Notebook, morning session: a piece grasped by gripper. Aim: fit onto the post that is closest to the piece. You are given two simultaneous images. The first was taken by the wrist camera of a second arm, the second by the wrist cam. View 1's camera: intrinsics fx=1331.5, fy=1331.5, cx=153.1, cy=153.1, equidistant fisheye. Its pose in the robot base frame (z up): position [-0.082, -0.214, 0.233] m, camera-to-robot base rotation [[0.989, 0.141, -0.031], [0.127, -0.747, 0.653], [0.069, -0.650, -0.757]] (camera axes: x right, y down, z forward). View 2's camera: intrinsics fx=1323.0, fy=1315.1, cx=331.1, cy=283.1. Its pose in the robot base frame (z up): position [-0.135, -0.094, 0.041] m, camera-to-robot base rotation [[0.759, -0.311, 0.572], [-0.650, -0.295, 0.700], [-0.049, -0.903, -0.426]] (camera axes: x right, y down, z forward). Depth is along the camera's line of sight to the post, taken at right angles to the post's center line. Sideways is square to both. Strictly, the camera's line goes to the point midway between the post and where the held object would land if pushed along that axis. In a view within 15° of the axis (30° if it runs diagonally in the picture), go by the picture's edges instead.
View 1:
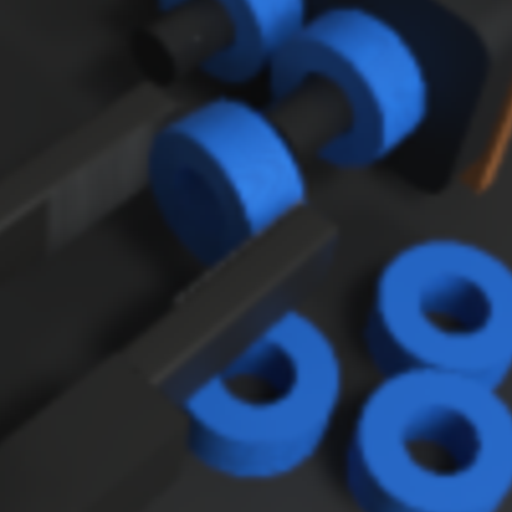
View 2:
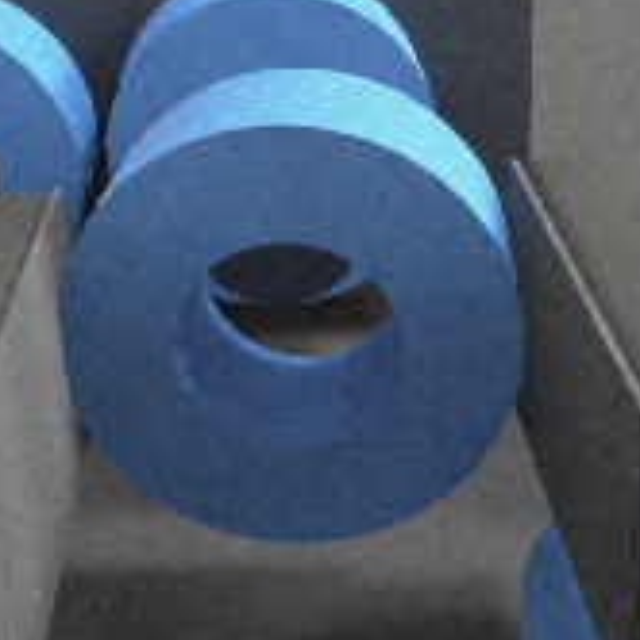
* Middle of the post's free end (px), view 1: [270, 146]
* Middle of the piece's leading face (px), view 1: [250, 171]
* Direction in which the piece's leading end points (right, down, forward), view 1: [0.77, -0.43, 0.47]
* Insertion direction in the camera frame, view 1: [0.70, -0.51, 0.50]
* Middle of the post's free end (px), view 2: [278, 229]
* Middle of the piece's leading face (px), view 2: [303, 268]
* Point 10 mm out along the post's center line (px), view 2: [280, 272]
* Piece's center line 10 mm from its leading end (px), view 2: [294, 315]
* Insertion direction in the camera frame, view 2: [-0.05, -0.42, 0.90]
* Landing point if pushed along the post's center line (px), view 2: [299, 226]
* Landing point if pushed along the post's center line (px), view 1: [277, 151]
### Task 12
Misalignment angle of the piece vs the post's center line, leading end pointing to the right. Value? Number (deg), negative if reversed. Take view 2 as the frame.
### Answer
6
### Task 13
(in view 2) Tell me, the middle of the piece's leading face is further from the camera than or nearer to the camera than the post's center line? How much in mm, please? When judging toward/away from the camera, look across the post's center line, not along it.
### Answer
0 mm
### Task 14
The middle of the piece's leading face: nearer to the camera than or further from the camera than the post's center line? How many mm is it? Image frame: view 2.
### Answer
0 mm
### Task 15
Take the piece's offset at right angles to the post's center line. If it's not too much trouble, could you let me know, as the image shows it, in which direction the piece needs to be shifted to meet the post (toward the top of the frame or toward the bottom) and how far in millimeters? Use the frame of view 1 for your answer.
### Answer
Toward the top of the frame, 2 mm
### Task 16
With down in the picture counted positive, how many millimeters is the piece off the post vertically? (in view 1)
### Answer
2 mm
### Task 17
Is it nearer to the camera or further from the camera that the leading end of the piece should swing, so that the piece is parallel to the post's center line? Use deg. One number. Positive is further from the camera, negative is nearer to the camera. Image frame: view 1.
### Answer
2
